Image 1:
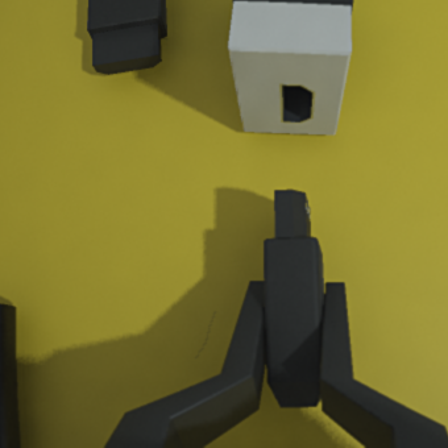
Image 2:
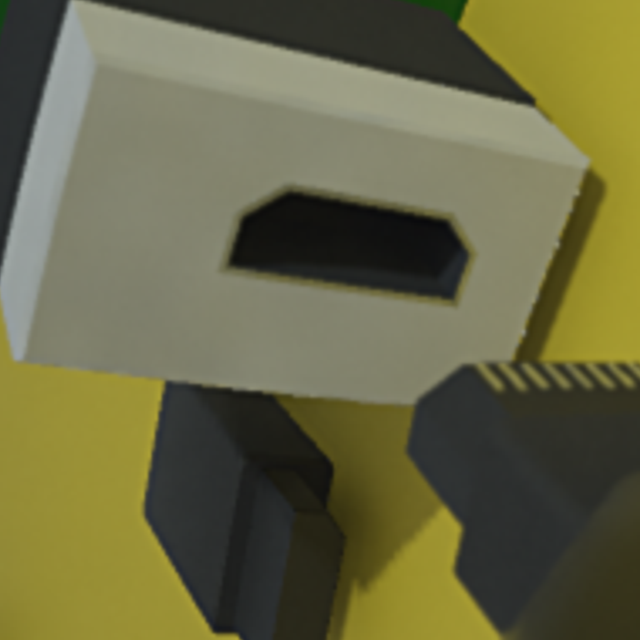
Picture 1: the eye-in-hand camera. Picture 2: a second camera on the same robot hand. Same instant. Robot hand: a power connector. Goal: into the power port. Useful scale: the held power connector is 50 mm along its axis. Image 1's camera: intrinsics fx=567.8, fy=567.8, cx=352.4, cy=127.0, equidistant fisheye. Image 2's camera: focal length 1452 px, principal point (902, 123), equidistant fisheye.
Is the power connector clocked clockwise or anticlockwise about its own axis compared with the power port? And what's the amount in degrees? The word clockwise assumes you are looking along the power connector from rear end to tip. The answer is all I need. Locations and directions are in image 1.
6° anticlockwise
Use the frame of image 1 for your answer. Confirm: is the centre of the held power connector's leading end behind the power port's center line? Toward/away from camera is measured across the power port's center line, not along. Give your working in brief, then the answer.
Image 1: tip at (293, 200), power port at (297, 105)
Image 2: tip at (542, 403), power port at (356, 245)
Let g be the gap along the axis, d the offset away from image 1's camera, and s the offset to the right in image 1
s ≈ 0.0 mm
In image 1 it looks 23.5 mm out along the axis: 0.9 g + 0.43 d = 23.5
In image 2 it looks 4.5 mm across the axis (right is positive): 0.66 d + 0.75 s = 4.5
Solving: g = 22.9 mm, d = 6.8 mm
Answer: Yes
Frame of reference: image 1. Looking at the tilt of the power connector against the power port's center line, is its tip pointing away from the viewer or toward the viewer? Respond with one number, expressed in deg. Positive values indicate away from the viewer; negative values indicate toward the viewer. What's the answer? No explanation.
-1
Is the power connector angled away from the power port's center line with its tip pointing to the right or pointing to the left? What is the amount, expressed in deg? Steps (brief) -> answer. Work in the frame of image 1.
Tip at (293, 200)
30 mm back along its center line: (297, 322)
If it were straight, that would be at (290, 322)
The difference has a component of 6.7 px to the right
At about 4.27 px/mm, that's 6.7 / 4.27 = 1.6 mm
Its rear end leans asin(1.6 / 30) = 3° that way, so its tip points to the left
Answer: 3° left
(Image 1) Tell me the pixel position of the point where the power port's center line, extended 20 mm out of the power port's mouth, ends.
(294, 181)
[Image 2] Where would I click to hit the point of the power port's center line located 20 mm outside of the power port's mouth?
(445, 374)
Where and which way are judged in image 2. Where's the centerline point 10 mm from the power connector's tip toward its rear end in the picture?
(610, 476)
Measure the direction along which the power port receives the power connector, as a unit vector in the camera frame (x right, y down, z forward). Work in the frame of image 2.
[-0.60, -0.39, 0.69]
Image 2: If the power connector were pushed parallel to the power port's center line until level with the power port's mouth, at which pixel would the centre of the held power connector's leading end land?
(428, 257)
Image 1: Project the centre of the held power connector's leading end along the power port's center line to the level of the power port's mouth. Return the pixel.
(296, 116)
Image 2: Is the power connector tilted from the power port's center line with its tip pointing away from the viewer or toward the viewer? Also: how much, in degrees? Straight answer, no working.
1° away
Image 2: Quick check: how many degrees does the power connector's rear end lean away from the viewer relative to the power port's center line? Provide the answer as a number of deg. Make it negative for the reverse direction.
-1
